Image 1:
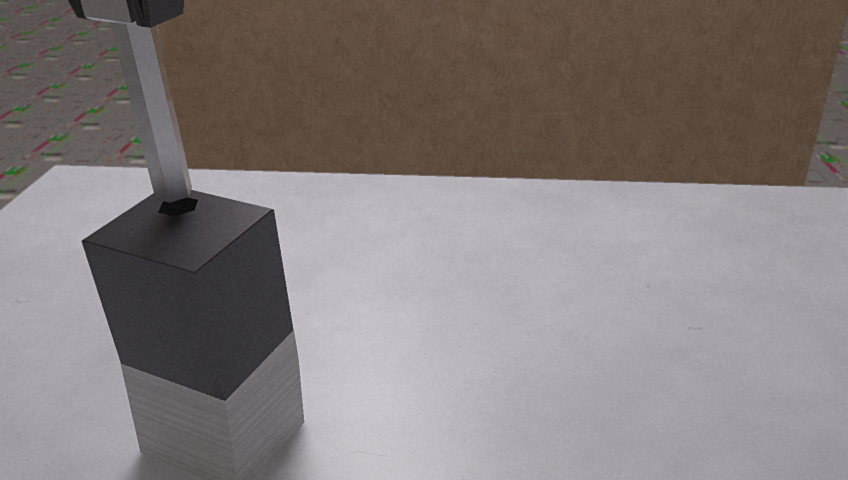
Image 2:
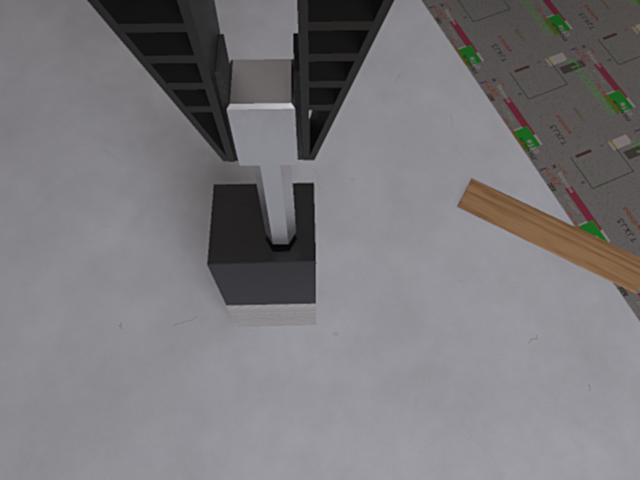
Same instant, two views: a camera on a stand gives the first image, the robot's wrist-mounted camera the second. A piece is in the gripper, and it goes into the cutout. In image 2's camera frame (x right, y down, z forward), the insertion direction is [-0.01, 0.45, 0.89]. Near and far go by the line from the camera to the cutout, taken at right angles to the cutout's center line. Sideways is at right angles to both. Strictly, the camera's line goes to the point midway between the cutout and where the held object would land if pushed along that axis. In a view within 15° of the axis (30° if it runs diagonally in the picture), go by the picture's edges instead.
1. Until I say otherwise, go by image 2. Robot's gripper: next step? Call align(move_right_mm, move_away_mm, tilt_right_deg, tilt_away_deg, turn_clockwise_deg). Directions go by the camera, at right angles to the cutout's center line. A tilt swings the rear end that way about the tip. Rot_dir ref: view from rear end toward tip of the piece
align(-0.2, -0.5, 0, 0, 0)
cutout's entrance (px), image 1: (178, 206)
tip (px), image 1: (174, 194)
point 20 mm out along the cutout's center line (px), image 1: (166, 154)
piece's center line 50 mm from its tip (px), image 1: (140, 55)
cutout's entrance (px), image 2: (281, 238)
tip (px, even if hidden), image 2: (280, 233)
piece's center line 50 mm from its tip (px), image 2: (272, 166)
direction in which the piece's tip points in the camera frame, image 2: [-0.01, 0.45, 0.89]
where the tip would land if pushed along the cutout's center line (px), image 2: (281, 238)
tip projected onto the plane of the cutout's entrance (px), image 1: (177, 206)
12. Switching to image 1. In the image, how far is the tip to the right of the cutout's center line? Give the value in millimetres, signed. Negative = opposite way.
-0.5
